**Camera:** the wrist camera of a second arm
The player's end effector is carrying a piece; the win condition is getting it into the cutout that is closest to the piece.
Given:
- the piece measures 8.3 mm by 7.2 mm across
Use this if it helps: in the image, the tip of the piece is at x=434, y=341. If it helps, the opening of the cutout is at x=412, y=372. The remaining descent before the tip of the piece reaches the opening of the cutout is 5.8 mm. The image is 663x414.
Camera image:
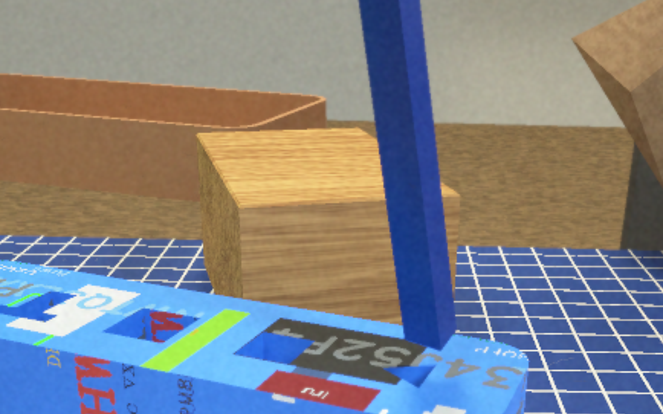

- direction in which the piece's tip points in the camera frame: [0.13, 0.92, 0.36]
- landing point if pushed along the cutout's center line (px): x=432, y=375
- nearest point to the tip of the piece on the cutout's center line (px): x=413, y=338

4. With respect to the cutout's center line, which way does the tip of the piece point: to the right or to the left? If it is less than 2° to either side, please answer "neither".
right

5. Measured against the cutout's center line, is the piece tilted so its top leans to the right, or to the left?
left

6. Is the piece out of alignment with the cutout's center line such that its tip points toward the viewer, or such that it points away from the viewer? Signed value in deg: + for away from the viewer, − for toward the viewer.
-2

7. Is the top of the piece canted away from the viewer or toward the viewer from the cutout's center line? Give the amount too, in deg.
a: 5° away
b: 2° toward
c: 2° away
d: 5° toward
c

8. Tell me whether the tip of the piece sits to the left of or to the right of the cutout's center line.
right
